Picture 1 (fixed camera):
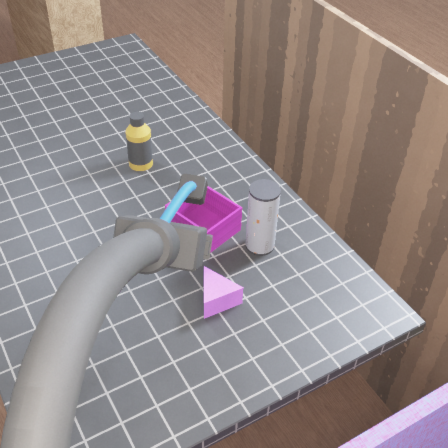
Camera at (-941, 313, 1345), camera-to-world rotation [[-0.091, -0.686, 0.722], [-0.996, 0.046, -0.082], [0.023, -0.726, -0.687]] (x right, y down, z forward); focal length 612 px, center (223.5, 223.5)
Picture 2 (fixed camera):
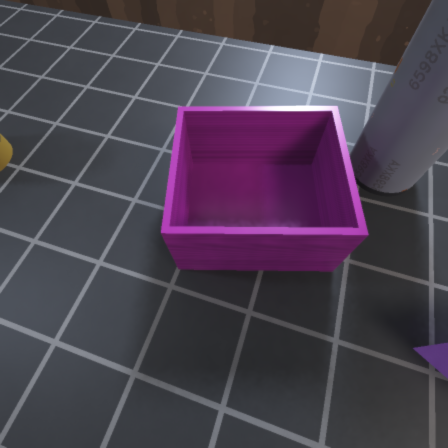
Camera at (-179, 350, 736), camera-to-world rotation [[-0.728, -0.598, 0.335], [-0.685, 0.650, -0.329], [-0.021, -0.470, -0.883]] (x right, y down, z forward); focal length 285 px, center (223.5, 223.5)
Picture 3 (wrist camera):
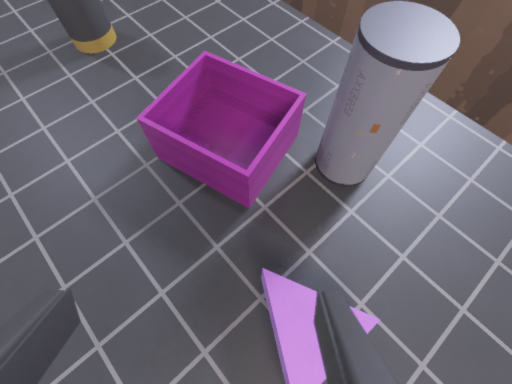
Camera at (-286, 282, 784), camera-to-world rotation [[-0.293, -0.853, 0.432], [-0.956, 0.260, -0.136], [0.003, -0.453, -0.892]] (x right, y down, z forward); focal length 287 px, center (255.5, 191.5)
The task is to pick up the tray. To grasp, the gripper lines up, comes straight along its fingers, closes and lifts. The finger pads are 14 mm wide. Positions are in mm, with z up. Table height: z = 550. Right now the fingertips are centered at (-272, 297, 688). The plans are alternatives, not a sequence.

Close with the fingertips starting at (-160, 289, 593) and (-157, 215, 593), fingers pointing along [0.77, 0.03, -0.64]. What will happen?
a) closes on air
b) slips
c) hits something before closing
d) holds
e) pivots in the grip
b

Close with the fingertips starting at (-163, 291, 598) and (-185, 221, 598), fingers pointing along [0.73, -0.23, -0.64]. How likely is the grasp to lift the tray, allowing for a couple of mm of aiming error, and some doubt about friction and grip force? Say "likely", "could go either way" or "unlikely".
unlikely
